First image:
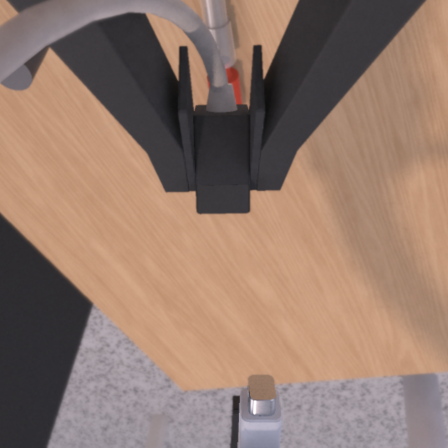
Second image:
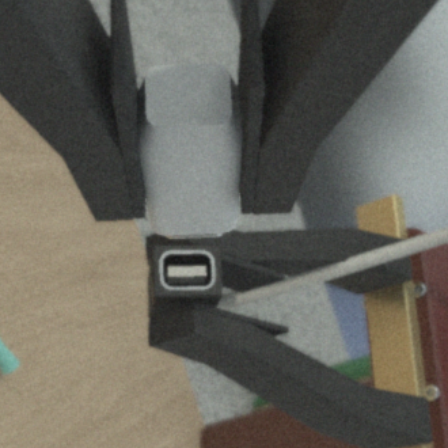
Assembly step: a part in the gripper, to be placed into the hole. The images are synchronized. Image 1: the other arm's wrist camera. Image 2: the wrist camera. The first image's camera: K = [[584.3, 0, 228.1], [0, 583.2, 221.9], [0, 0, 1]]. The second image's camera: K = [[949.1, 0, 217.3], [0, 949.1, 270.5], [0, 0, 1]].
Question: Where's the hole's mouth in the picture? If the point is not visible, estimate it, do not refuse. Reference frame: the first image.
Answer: (223, 203)
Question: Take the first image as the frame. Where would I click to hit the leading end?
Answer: (261, 386)
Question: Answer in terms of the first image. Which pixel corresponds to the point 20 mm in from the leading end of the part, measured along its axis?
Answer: (258, 435)
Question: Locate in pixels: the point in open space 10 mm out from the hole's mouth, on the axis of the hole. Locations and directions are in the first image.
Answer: (223, 240)
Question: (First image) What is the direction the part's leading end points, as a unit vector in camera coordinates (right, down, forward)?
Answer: [0.02, -0.90, -0.44]
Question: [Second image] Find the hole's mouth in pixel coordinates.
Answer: (187, 270)
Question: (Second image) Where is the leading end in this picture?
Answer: (193, 217)
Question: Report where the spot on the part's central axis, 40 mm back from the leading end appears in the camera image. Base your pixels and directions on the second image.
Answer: (188, 97)
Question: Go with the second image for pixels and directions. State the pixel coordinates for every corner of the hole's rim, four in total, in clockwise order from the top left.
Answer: (162, 253), (210, 253), (212, 286), (163, 287)
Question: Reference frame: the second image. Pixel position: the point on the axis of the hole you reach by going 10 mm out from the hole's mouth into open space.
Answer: (191, 255)
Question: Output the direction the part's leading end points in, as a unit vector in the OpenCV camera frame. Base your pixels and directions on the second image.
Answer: [-0.01, 0.35, 0.93]
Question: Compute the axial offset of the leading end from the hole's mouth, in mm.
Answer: 59.1 mm
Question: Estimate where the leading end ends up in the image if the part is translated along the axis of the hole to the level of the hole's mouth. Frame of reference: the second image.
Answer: (169, 313)
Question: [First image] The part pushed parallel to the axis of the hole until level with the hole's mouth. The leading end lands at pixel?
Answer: (263, 197)
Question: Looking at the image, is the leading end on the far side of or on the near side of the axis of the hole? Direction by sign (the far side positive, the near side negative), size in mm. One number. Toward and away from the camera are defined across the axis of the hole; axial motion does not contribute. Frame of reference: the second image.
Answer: -11.4
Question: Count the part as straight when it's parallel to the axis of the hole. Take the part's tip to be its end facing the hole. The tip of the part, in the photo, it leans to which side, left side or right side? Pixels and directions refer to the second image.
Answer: right
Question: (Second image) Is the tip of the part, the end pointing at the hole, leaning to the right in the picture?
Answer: Yes
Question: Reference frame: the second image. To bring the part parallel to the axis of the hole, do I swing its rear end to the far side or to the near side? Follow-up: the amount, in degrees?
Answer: 0 degrees
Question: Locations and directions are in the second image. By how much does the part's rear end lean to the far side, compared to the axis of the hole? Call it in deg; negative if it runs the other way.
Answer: 0
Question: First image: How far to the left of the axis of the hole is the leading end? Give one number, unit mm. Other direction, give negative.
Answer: -10.4
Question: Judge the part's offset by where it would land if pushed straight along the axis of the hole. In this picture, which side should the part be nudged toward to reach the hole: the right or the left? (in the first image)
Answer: It should be nudged toward the left.
